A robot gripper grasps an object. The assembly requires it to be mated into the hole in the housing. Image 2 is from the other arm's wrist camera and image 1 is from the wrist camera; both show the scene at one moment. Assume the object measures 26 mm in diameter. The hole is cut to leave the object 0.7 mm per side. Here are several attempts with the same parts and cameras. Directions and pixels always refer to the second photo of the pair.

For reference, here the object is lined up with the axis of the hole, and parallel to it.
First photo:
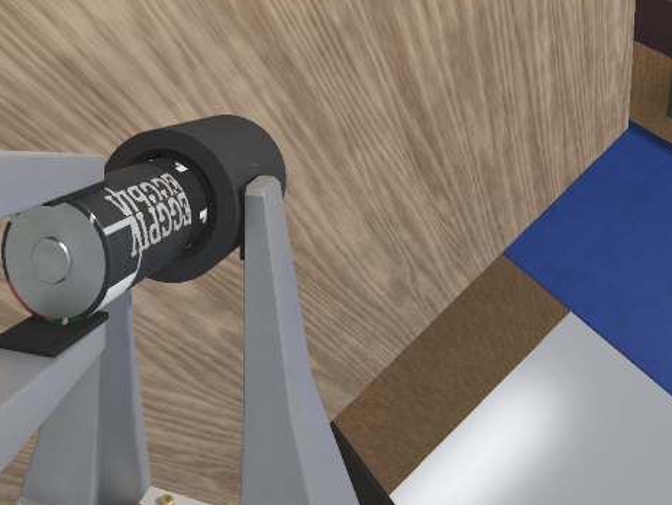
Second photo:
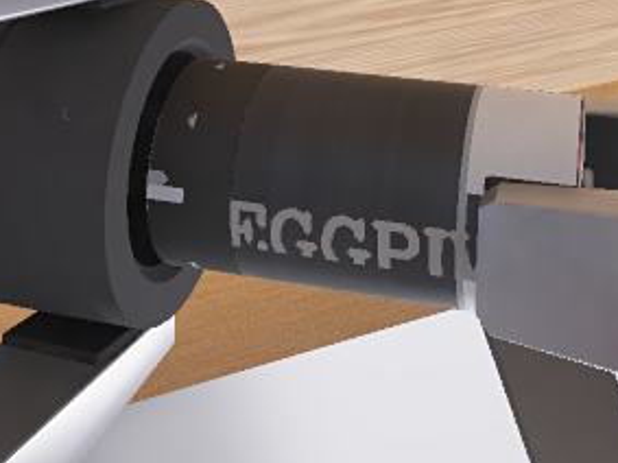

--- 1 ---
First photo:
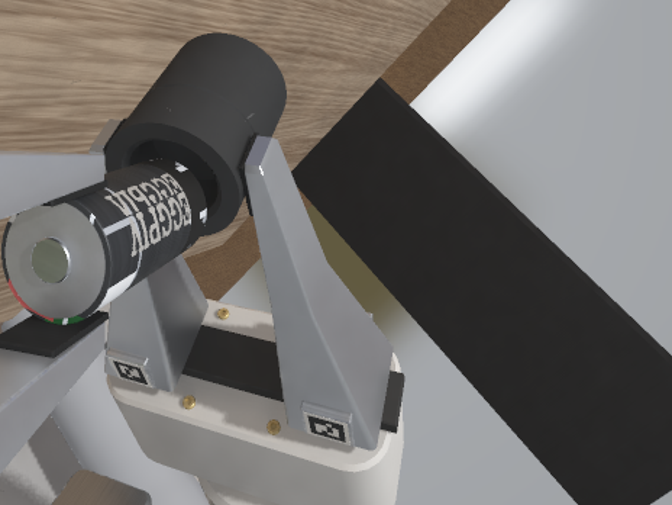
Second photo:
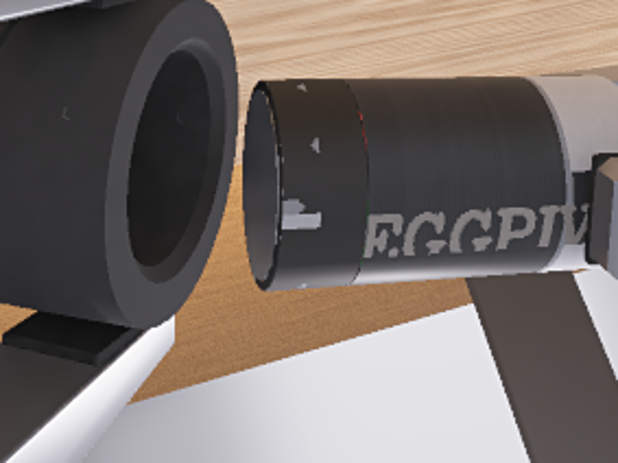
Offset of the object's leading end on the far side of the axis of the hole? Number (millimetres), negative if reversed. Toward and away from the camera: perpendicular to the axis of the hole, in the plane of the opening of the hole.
1.5

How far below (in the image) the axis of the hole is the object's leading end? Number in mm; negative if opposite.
1.9
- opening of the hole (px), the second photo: [182, 157]

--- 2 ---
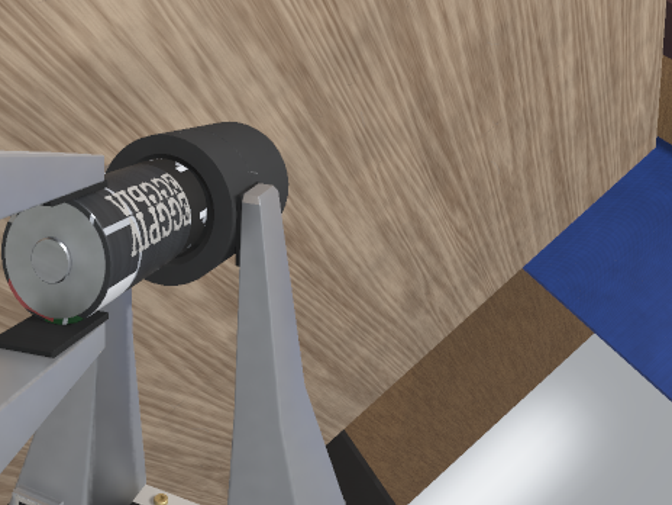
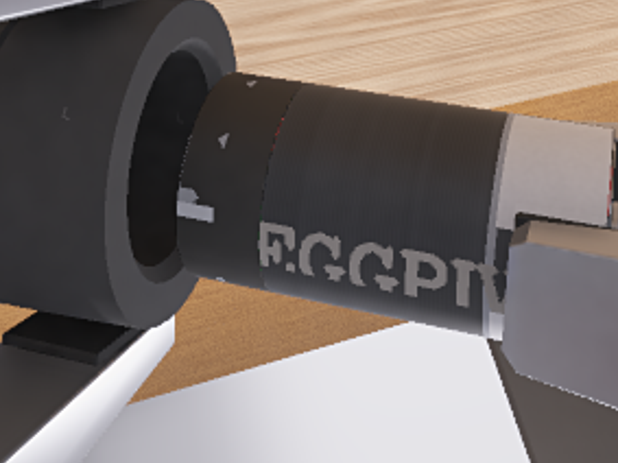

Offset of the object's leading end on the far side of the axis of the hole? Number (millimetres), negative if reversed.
2.5

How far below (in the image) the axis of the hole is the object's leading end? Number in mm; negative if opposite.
1.2
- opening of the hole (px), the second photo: [182, 157]

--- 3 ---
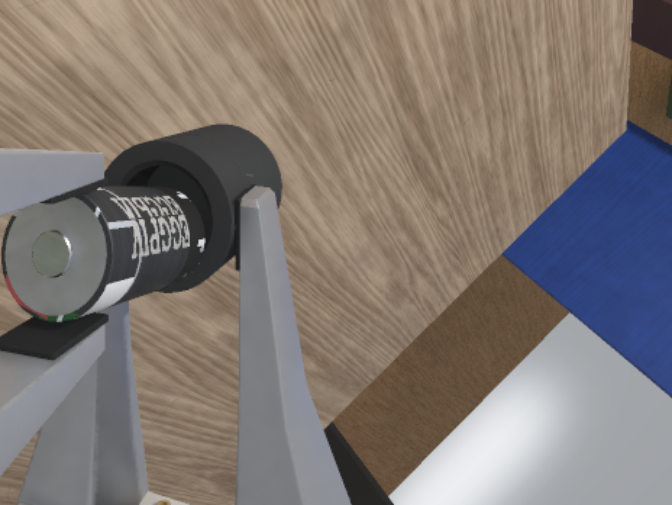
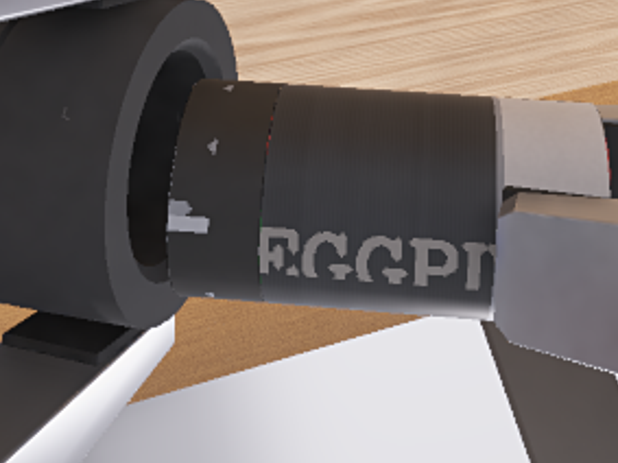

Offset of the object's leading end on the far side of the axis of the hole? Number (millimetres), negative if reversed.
-3.5

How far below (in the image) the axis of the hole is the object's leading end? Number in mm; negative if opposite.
3.0
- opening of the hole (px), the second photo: [182, 157]

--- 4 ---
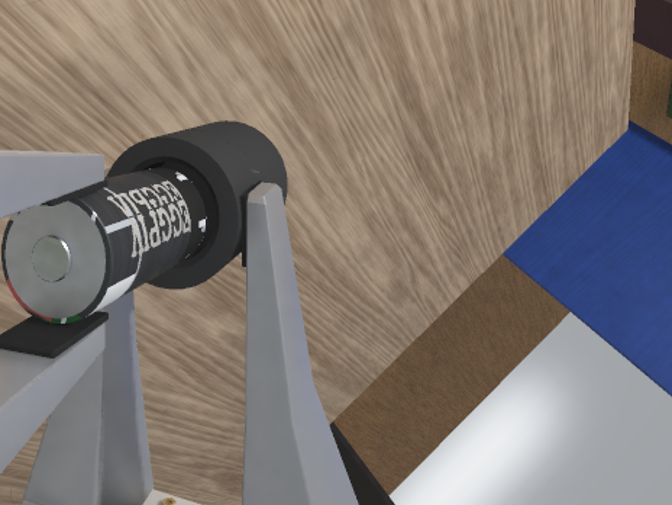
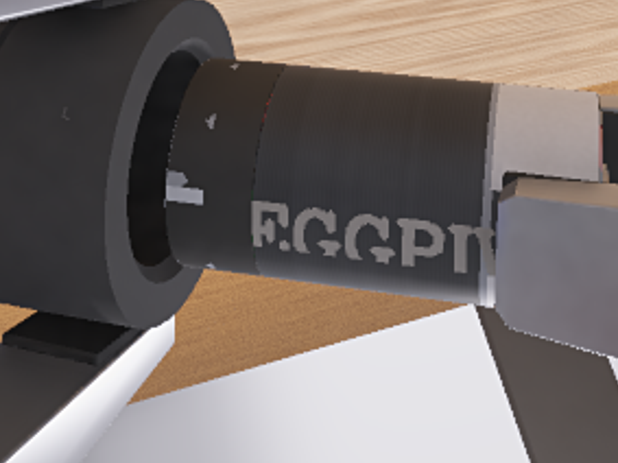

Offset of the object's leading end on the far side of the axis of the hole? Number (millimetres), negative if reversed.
-0.4

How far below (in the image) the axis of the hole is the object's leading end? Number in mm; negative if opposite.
-0.1
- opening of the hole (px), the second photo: [182, 157]

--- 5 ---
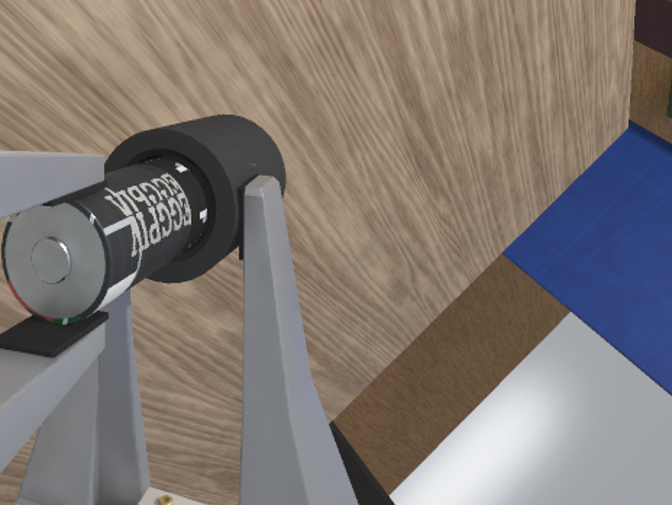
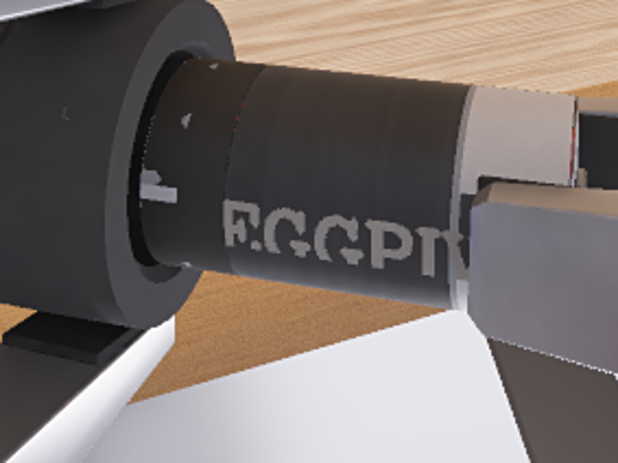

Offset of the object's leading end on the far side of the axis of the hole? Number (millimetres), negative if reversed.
-0.2

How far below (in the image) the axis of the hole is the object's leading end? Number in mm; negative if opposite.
0.1
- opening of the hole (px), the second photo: [182, 157]
